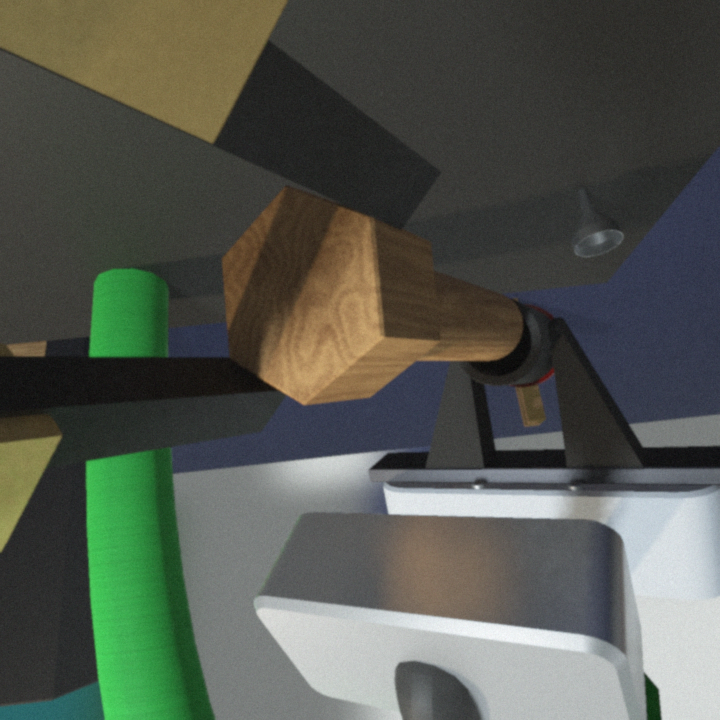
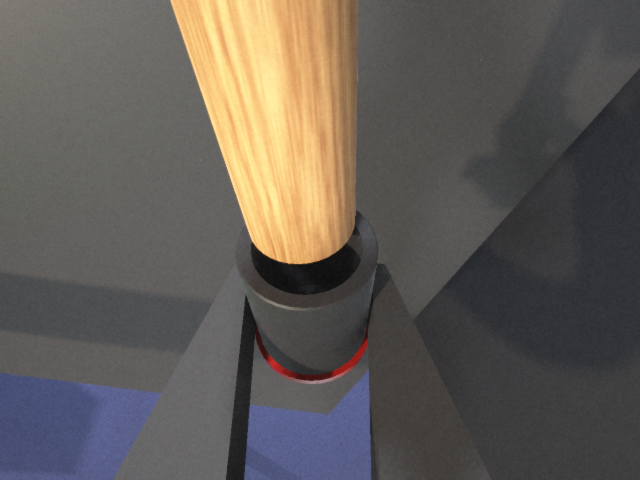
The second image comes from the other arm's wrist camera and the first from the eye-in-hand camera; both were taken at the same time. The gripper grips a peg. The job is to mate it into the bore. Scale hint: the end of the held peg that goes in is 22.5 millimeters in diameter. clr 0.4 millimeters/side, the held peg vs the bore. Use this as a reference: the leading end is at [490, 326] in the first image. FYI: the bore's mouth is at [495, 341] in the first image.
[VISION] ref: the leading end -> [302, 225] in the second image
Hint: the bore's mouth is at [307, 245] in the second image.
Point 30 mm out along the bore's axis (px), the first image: [467, 336]
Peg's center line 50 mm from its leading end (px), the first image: [428, 316]
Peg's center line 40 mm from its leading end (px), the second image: [273, 37]
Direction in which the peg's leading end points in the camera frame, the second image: [0.04, 0.58, 0.81]
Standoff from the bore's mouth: 0.5 mm
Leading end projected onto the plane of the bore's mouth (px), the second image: [302, 226]
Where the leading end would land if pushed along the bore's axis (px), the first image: [490, 326]

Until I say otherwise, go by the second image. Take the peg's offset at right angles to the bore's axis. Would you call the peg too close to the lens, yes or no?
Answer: No

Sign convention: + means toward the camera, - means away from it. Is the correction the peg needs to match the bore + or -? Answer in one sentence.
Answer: The correction is +.

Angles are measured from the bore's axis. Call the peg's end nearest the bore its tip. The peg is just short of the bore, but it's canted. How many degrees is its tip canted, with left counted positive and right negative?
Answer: -2°

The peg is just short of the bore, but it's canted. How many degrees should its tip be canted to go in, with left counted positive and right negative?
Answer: +2°

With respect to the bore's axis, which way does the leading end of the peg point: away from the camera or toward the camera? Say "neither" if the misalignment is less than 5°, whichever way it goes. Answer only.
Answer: neither

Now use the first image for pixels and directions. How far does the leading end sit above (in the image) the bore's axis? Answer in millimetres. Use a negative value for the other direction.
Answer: 4.4

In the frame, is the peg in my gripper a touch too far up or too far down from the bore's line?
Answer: up
